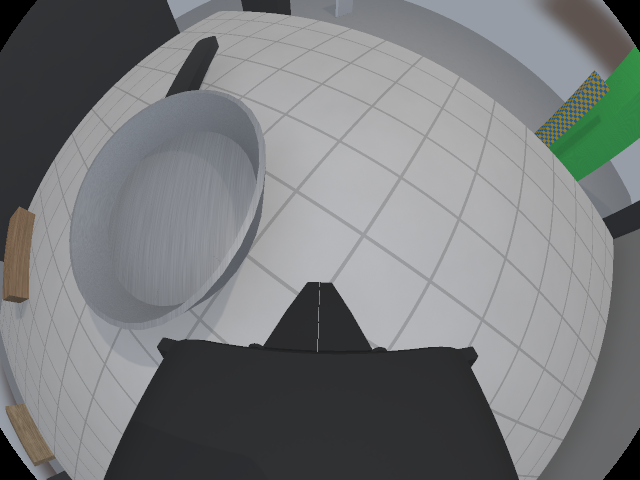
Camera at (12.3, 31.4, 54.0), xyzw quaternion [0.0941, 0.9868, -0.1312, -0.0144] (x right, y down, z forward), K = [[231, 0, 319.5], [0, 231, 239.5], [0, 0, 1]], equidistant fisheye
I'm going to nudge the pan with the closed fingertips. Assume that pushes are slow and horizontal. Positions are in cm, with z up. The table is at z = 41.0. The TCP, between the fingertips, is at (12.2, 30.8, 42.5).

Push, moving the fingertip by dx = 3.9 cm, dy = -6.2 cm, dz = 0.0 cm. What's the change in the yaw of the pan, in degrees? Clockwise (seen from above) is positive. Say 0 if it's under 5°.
-7
